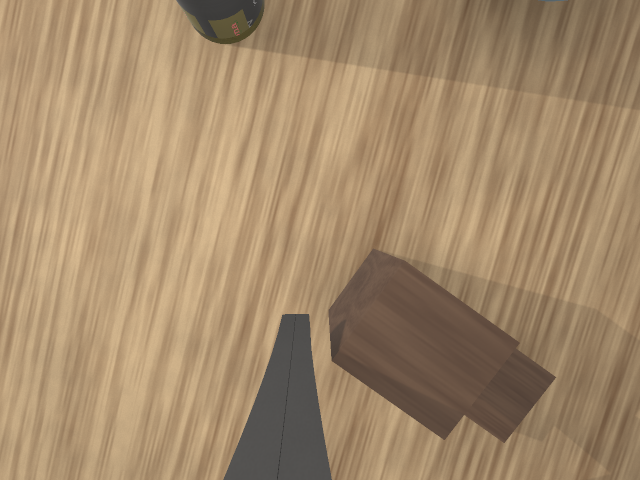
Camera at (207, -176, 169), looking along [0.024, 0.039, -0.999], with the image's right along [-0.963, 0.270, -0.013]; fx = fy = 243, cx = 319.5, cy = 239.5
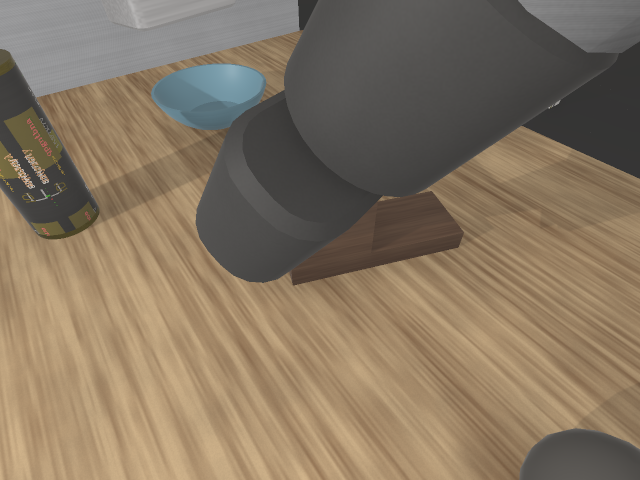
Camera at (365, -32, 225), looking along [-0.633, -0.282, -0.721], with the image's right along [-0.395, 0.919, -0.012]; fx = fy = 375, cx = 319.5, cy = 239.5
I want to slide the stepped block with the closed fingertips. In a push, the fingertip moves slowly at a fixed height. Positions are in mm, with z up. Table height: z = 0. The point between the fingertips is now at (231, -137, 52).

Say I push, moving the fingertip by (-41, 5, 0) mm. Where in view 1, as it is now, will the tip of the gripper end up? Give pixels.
(380, 307)

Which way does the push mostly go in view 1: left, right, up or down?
right

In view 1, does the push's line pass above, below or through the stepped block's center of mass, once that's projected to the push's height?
Above it

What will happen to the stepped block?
It slides, and turns clockwise by about 10° (seen from above).

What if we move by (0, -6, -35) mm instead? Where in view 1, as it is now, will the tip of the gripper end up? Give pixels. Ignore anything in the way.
(300, 289)

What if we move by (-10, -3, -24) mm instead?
(316, 294)
